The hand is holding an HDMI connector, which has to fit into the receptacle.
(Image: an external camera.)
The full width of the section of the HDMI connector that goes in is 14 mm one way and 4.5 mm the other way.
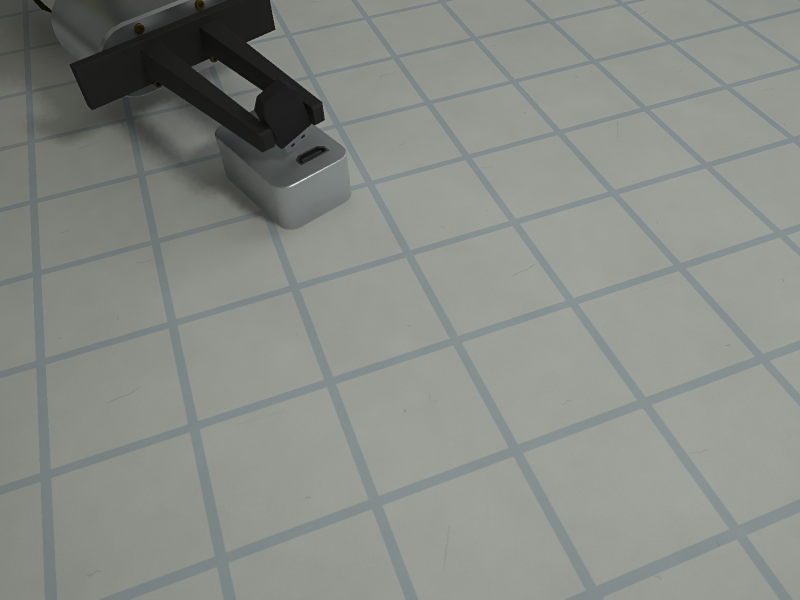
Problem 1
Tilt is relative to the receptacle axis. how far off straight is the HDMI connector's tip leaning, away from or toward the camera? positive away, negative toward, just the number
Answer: +15.4°
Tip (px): [297, 143]
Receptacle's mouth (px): [311, 154]
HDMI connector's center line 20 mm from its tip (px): [284, 116]
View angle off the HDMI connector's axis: 40.2°
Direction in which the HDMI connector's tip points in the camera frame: [0.17, 0.39, 0.90]
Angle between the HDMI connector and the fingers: 98.0°
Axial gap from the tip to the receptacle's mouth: 7.0 mm
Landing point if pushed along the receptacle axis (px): [300, 156]
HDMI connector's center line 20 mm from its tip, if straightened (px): [291, 106]
